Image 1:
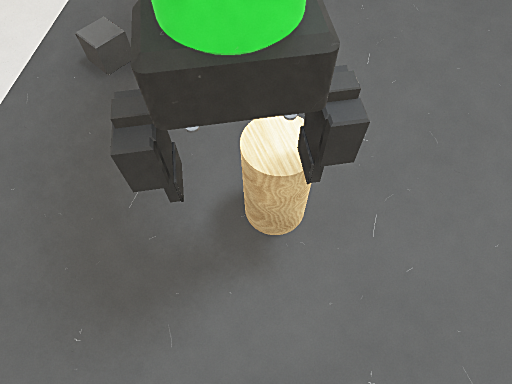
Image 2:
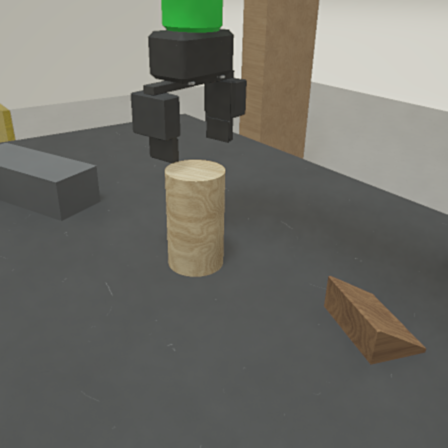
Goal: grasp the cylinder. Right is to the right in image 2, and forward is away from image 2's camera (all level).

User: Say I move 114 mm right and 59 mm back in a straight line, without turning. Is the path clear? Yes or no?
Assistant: Yes
